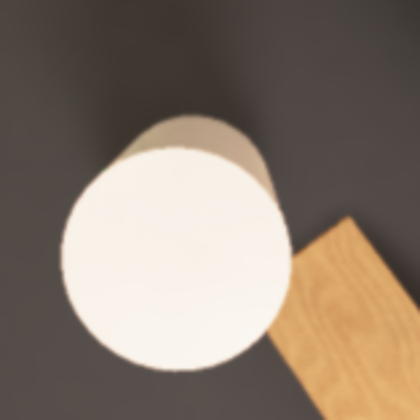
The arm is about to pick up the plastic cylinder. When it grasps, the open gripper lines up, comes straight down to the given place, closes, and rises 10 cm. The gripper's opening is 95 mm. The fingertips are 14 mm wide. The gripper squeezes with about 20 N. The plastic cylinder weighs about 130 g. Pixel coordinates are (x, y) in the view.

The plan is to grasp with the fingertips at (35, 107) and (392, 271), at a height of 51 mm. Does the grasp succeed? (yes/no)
yes
